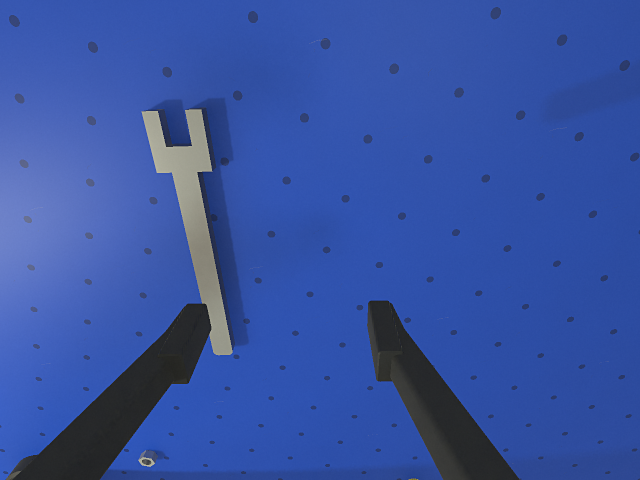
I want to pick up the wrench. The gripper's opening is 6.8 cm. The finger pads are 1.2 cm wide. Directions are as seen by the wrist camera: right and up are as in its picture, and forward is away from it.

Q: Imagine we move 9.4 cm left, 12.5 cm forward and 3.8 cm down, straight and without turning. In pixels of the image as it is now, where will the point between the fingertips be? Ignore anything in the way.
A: (183, 329)

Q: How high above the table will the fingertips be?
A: 3.2 cm

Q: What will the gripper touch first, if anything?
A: Nothing

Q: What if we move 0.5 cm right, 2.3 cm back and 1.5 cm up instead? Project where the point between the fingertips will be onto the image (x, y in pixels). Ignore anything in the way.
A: (297, 288)

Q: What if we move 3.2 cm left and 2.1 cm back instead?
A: (195, 327)
